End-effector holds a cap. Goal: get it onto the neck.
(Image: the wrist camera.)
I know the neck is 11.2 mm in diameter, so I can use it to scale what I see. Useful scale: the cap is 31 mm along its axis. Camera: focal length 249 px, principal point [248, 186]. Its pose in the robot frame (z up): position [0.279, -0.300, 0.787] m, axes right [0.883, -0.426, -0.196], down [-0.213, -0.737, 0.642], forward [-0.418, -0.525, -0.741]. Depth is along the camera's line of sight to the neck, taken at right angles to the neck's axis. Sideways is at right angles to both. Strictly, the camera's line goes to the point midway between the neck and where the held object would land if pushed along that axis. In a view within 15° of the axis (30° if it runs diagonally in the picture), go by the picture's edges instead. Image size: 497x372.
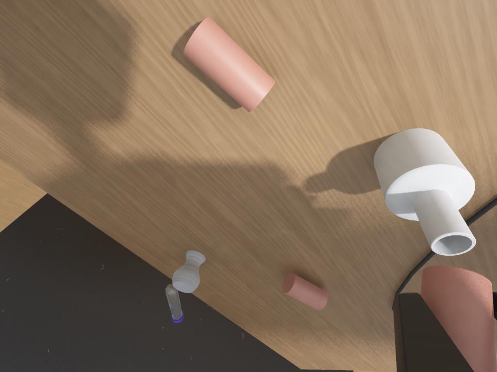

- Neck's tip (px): [452, 245]
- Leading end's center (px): [454, 277]
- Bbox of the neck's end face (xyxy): [430, 232, 476, 256]
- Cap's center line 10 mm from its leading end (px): [454, 313]
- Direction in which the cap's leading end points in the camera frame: [0.40, -0.78, 0.48]
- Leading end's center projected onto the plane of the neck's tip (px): [443, 253]

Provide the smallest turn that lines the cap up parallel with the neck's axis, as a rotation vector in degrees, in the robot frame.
[-9, 19, 0]

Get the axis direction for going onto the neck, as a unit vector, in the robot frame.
[0.00, 0.00, -1.00]

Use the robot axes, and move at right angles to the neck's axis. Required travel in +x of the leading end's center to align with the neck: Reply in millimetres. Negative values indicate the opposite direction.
+2.3

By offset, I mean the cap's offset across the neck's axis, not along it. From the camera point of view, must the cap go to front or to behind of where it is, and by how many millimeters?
To front, 3.1 mm

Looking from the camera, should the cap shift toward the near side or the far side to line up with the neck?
Near side

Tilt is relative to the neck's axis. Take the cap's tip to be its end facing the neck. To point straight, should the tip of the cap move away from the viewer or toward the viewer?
away

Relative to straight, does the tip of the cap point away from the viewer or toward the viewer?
toward

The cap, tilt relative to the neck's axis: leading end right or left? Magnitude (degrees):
20 degrees right
